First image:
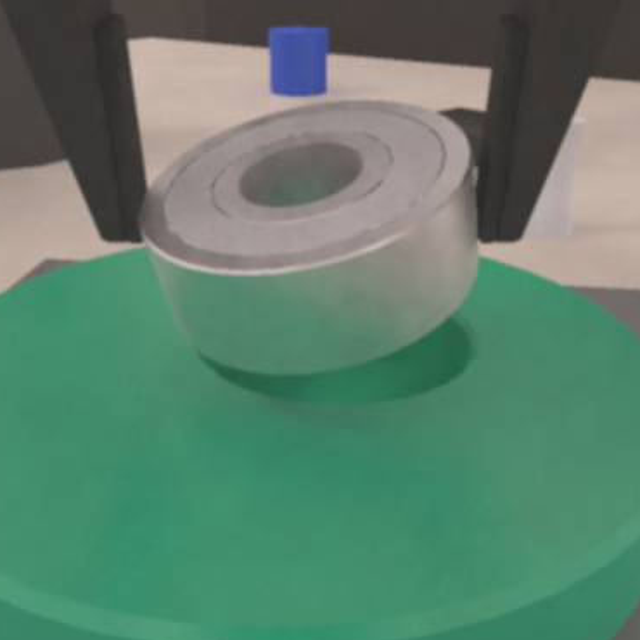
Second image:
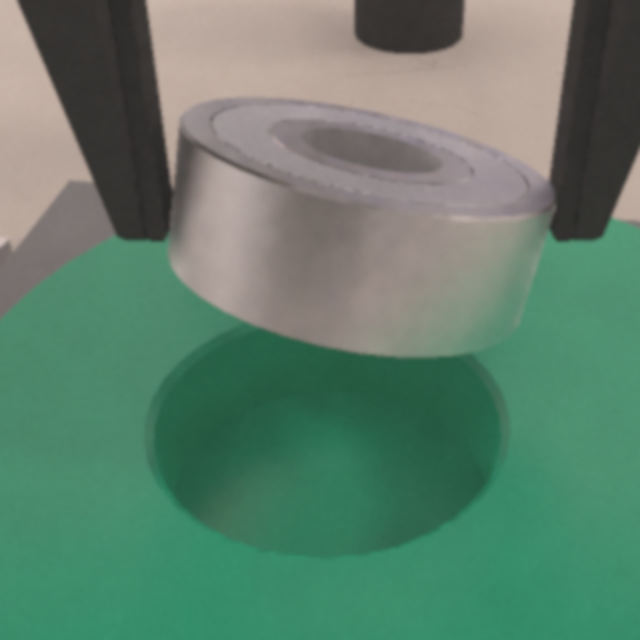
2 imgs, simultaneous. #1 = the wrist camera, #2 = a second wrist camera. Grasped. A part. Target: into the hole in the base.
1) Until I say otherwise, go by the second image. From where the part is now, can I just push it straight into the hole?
No. Swing the part's top 11° to the left and 12° nearer to the camera, pivoting on its lower end. Shift the part 2.3 mm to the left and 7.9 mm nearer to the camera. Then slide it straight in.
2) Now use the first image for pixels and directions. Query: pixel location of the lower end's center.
[321, 271]
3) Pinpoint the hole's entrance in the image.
[336, 333]
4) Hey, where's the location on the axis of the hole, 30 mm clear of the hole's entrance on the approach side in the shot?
[340, 79]
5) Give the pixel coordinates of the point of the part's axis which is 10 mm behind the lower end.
[304, 190]
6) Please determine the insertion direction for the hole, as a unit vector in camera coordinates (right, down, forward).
[0.00, 0.85, 0.52]
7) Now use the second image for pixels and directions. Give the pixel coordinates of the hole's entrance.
[327, 415]
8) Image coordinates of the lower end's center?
[347, 273]
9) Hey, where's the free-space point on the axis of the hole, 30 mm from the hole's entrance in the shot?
[317, 121]
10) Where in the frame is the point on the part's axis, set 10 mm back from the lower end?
[368, 170]
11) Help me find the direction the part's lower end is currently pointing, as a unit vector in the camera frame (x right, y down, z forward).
[-0.19, 0.84, 0.51]
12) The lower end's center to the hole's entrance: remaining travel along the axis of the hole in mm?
11.3 mm
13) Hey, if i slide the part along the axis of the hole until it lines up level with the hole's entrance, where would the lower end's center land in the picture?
[348, 364]
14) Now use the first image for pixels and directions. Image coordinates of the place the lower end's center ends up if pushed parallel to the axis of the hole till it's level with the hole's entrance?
[321, 361]
